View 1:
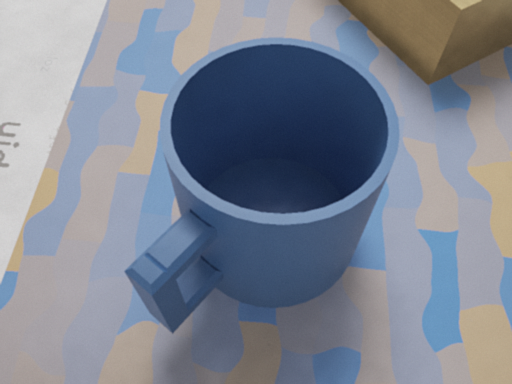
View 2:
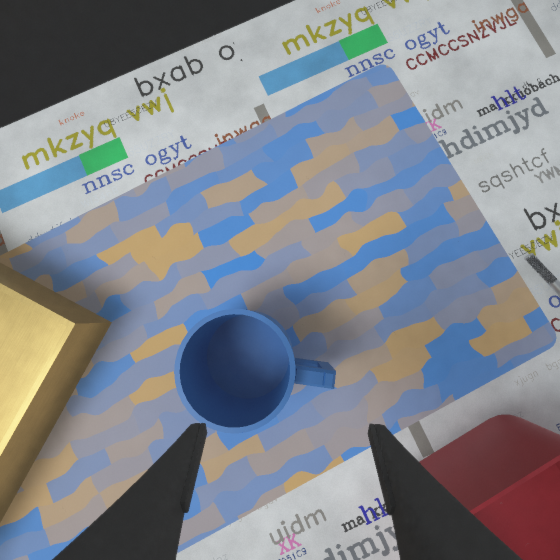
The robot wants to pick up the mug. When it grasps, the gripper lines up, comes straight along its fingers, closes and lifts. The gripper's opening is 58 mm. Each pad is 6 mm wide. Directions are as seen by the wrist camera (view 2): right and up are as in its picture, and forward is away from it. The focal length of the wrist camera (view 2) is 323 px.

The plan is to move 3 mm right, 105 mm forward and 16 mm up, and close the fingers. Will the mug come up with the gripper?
Yes.

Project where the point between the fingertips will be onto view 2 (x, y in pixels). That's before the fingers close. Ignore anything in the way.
(288, 334)

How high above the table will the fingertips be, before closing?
62 mm
